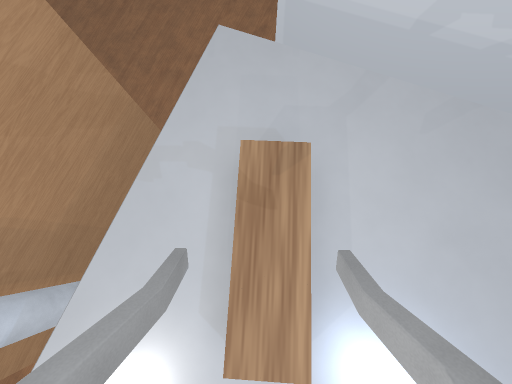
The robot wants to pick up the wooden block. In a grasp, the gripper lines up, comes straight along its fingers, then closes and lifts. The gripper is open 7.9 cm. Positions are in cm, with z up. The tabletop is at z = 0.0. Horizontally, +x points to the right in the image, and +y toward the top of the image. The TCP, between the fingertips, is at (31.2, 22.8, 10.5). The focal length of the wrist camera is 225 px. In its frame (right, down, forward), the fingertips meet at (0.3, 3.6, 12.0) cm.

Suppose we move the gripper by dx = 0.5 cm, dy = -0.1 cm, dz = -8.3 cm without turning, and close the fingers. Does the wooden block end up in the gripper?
Yes

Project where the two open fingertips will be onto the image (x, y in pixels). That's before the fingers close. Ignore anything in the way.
(222, 253) and (311, 254)

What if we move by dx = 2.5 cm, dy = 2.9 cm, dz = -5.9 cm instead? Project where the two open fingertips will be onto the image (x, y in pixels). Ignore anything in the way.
(243, 217) and (340, 218)

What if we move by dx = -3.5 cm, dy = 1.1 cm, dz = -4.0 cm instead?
(158, 239) and (267, 241)

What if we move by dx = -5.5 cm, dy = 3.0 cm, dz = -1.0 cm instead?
(107, 206) and (235, 207)
